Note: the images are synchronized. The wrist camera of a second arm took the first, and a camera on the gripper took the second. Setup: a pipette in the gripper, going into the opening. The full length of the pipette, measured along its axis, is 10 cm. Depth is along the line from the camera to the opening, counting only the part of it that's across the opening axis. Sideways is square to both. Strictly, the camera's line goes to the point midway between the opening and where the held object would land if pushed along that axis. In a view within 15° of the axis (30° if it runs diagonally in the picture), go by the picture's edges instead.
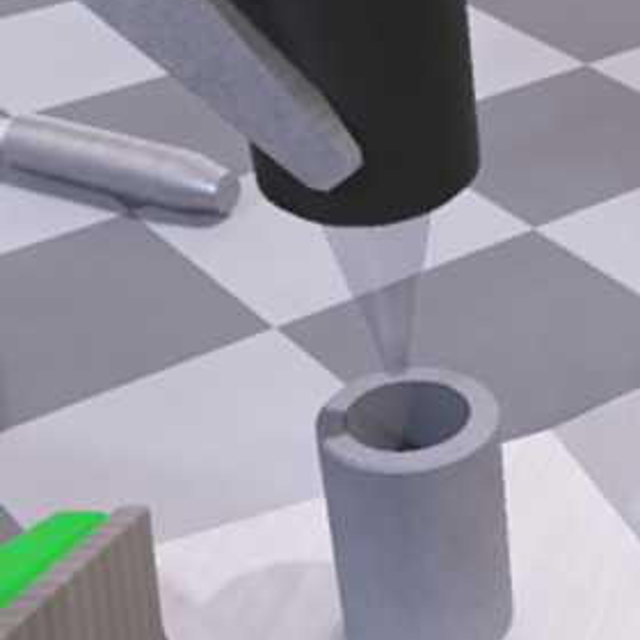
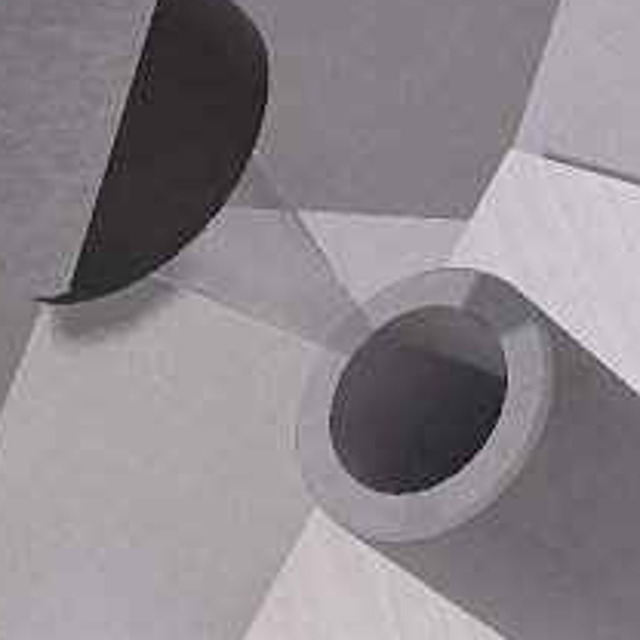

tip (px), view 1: (396, 369)
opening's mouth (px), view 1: (407, 415)
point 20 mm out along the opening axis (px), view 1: (387, 236)
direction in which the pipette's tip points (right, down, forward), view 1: [-0.01, 0.79, 0.61]
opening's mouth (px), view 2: (416, 398)
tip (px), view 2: (356, 338)
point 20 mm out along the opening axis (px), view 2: (226, 251)
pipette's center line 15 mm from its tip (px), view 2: (205, 213)
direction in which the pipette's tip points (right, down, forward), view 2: [0.64, 0.52, 0.56]
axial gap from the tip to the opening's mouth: 6 mm
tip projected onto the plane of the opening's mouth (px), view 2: (411, 381)
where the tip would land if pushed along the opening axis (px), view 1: (402, 422)
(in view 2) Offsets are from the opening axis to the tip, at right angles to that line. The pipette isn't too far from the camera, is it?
Yes, it is.
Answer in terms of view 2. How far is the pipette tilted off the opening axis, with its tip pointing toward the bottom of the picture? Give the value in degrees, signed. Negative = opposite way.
1.3
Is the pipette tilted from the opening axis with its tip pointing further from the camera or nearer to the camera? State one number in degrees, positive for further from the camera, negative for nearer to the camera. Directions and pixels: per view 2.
-3.5
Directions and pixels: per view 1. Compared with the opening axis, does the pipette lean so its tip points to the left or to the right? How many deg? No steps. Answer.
right, 1.0°
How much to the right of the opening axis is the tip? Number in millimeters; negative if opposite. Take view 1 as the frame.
-1
